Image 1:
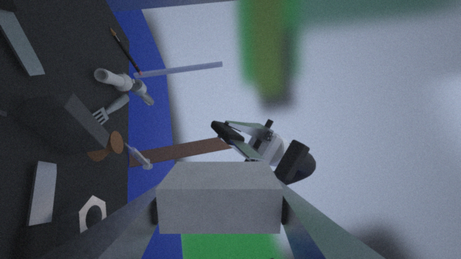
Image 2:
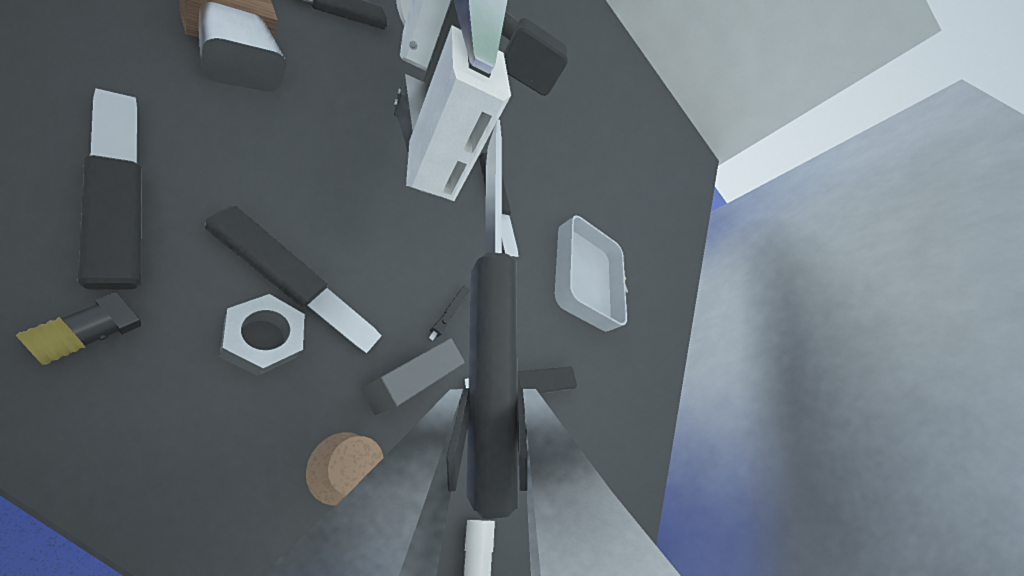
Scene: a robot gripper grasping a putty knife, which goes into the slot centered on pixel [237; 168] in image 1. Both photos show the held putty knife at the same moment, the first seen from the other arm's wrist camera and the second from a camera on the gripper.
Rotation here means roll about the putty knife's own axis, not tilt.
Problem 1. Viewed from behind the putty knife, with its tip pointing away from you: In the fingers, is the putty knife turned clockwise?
yes
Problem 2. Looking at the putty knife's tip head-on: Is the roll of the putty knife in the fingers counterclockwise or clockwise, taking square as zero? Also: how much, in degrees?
counterclockwise, 14 deg
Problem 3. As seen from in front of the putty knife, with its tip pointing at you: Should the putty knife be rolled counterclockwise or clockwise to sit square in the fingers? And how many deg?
clockwise, 14 deg
